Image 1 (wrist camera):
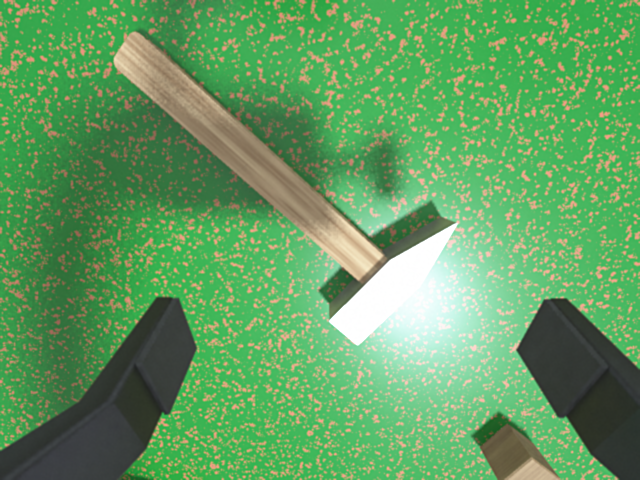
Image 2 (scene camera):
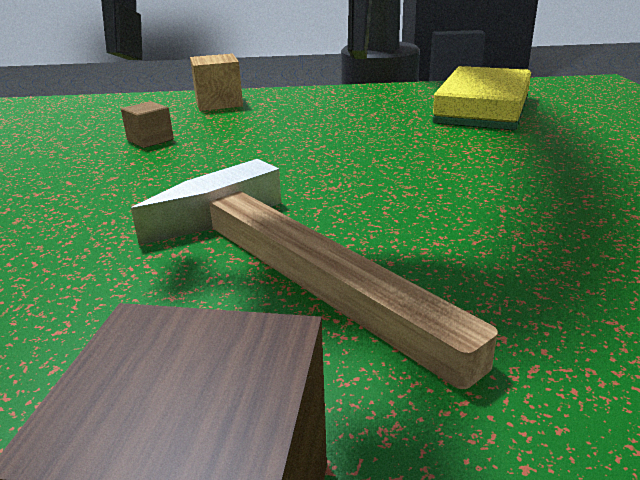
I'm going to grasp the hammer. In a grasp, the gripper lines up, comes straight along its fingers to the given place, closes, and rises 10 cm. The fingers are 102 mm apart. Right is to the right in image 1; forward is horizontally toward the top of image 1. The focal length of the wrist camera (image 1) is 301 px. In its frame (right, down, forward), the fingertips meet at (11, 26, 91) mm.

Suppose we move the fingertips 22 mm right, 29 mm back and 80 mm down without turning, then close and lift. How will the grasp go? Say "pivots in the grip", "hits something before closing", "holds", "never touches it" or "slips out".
holds
